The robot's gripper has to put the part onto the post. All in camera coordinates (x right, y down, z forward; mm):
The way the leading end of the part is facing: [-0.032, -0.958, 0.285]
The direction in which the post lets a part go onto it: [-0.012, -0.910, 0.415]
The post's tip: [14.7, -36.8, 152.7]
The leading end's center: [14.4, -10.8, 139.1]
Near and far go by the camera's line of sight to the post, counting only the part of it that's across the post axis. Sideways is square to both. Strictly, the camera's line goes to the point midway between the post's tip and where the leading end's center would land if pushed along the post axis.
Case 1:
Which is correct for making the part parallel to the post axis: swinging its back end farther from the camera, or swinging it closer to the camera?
closer
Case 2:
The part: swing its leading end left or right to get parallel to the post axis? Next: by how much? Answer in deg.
0°
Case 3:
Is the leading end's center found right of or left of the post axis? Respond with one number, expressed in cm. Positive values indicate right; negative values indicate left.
0.0
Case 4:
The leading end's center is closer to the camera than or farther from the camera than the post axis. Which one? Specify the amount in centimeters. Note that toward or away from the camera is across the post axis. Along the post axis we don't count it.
closer, 0.2 cm
